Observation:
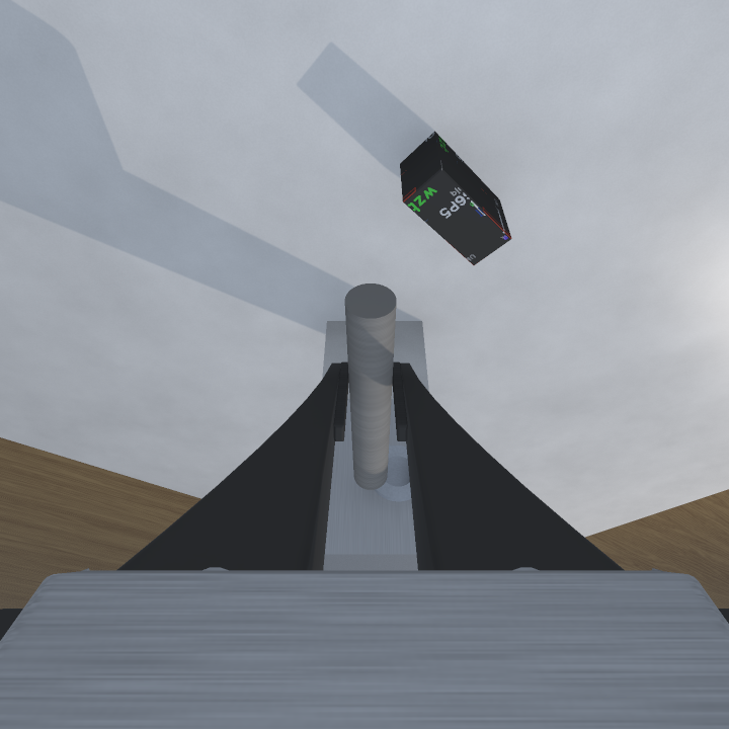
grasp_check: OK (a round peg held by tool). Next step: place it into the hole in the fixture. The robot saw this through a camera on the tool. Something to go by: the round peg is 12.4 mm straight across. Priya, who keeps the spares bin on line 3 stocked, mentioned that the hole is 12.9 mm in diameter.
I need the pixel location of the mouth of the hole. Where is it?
x=397, y=470

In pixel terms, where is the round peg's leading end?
x=370, y=474

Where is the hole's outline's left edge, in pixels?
x=380, y=470

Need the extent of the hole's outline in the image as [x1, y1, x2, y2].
[380, 456, 414, 486]

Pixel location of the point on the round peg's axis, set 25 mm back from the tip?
x=370, y=438

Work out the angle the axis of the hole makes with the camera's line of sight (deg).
28°

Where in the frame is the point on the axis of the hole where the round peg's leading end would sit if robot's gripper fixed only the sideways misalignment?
x=398, y=464

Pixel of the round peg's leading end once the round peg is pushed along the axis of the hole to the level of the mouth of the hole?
x=370, y=481

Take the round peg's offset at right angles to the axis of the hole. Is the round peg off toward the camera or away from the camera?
toward the camera

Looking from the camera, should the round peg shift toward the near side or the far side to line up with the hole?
Far side

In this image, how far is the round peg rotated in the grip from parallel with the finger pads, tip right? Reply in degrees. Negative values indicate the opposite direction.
0

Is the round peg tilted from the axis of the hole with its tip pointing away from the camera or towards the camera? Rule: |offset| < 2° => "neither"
neither
